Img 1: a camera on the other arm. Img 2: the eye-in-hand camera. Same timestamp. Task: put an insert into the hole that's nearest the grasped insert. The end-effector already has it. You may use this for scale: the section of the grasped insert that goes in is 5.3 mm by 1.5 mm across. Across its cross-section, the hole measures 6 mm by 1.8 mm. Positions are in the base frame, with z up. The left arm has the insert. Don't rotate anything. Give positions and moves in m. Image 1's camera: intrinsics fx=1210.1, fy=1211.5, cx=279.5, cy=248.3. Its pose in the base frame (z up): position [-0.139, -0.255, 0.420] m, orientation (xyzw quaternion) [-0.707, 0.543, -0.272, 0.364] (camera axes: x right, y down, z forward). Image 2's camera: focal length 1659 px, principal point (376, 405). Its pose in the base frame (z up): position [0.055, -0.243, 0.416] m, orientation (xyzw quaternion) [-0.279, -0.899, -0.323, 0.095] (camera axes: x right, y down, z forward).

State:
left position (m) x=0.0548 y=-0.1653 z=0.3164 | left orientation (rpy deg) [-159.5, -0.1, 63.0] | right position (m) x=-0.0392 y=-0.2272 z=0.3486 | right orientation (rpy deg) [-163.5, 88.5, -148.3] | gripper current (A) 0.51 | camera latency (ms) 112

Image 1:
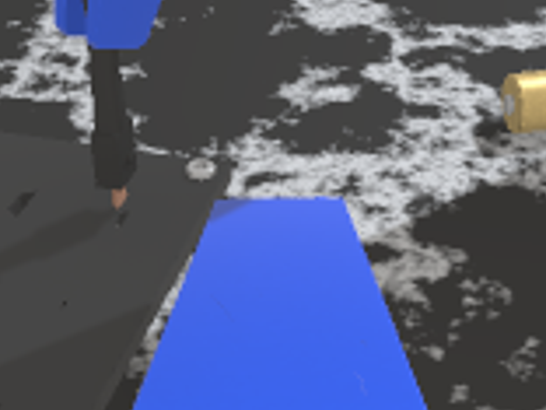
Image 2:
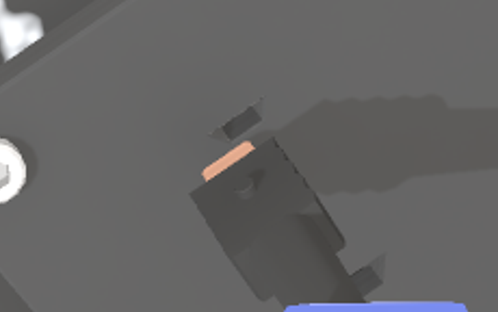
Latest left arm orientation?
[-159.5, -0.1, 63.0]

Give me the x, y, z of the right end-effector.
x=-0.0392 y=-0.2272 z=0.3486
